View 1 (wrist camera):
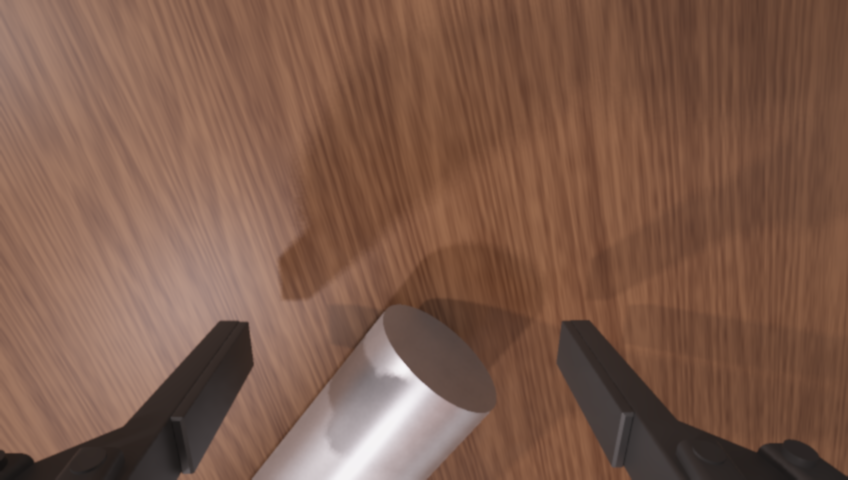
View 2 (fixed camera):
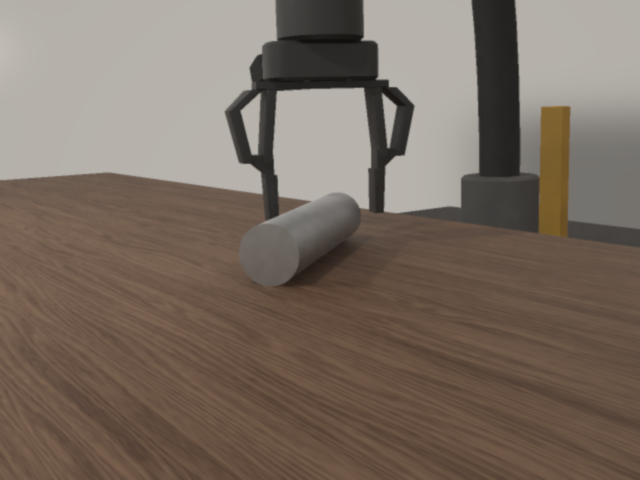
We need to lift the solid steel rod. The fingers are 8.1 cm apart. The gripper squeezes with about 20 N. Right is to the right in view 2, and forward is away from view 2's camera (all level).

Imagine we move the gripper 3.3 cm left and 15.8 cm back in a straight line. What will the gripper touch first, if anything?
Nothing
